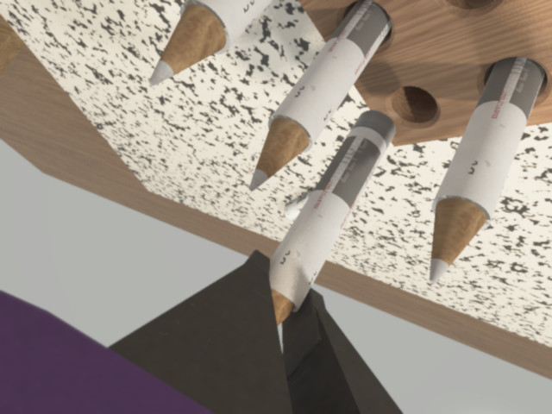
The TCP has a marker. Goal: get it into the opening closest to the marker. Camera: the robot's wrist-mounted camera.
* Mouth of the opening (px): [412, 108]
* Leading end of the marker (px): [377, 124]
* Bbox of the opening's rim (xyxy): [389, 88, 436, 125]
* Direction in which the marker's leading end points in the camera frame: [0.50, -0.76, 0.42]
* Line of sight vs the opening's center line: 45.2°
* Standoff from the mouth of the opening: 17 mm
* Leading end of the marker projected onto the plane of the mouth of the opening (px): [392, 99]
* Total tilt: 0.0°
